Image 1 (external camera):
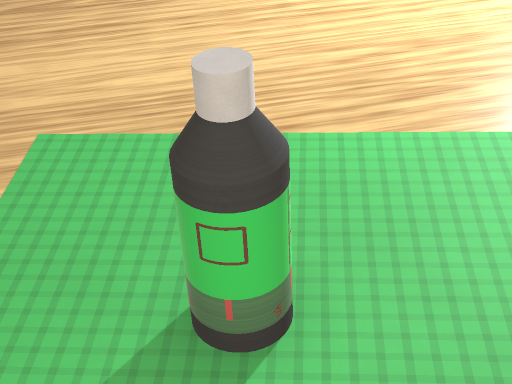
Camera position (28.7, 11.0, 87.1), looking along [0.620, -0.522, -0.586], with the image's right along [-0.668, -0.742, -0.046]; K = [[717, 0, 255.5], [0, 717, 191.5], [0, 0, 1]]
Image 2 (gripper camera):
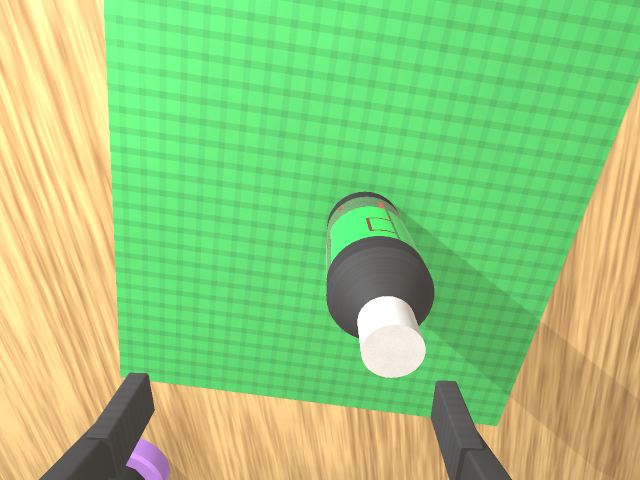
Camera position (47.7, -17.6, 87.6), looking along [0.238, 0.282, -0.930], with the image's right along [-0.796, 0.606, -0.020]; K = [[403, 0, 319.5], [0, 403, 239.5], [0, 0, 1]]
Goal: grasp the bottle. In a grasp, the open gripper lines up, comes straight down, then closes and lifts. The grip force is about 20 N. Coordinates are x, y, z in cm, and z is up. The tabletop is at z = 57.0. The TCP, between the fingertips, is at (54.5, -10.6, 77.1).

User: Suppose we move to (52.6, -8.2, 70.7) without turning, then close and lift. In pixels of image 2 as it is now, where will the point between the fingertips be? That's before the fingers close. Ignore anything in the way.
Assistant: (365, 310)

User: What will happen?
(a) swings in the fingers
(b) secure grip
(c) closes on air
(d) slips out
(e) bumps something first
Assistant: b
